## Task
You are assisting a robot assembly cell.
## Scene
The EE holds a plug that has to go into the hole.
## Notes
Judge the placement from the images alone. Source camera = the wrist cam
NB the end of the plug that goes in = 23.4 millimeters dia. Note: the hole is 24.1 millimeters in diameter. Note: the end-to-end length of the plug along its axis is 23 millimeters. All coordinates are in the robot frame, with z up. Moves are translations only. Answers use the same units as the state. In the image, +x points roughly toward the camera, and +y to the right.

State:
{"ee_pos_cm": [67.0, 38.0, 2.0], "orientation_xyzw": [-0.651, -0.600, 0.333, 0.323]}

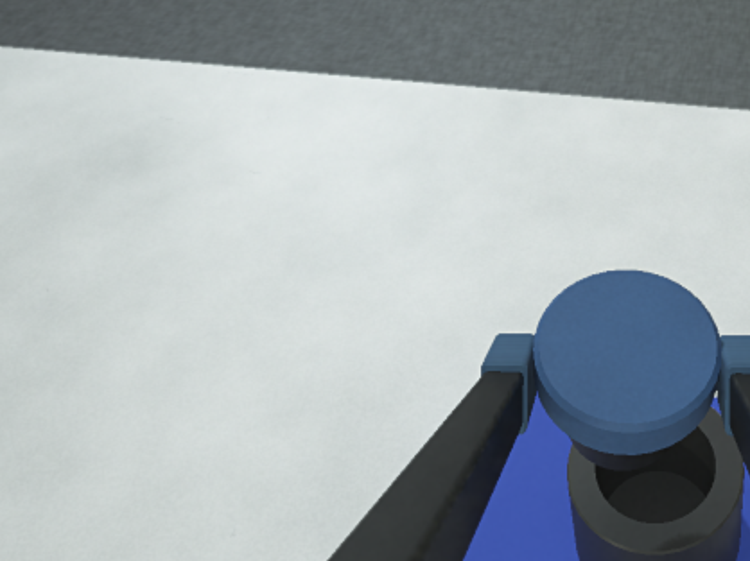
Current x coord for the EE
67.0

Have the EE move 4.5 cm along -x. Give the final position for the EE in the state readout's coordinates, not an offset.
[62.5, 38.0, 2.0]

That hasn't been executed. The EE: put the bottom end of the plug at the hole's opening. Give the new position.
[67.0, 38.6, 0.4]
